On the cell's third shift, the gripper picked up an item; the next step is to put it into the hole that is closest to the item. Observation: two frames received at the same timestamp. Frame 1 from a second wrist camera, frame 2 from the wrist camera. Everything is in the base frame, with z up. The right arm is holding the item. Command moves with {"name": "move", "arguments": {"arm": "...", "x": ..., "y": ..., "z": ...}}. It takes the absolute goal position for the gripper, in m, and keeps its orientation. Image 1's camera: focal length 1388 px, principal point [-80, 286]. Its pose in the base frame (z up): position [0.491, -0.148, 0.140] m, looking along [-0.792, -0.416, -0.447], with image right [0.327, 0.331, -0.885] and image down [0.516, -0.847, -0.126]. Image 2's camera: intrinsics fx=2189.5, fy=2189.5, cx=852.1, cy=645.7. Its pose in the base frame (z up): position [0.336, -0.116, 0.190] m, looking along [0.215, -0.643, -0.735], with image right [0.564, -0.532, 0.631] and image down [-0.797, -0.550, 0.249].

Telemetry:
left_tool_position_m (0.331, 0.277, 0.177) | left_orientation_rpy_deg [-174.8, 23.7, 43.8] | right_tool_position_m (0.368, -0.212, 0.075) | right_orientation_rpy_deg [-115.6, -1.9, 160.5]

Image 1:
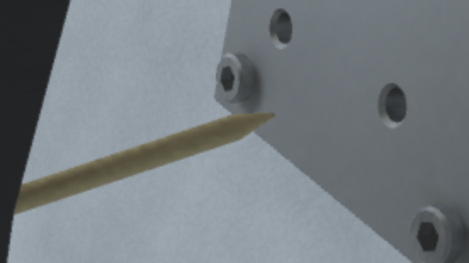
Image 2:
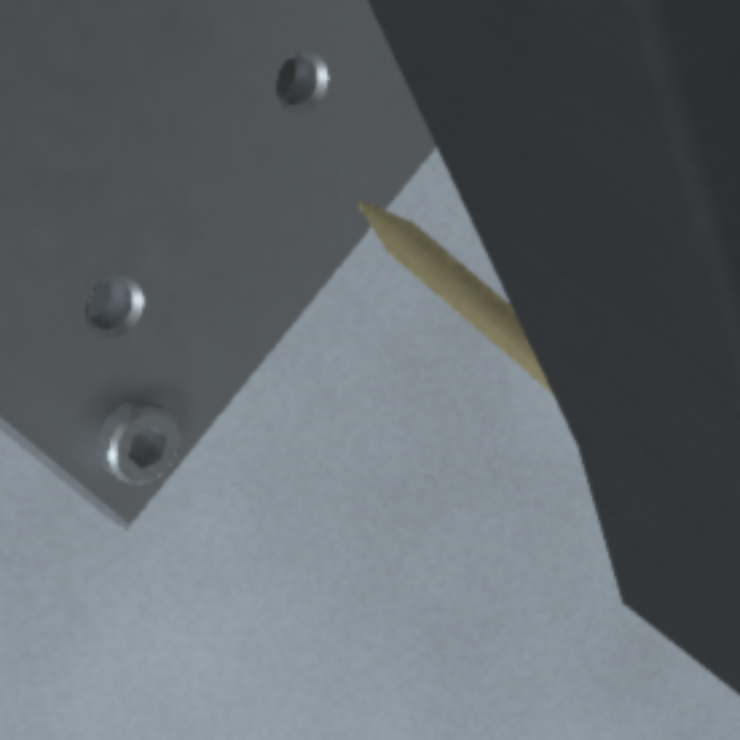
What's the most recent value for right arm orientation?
[-115.6, -1.9, 160.5]

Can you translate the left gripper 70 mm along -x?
{"name": "move", "arguments": {"arm": "left", "x": 0.261, "y": 0.277, "z": 0.177}}
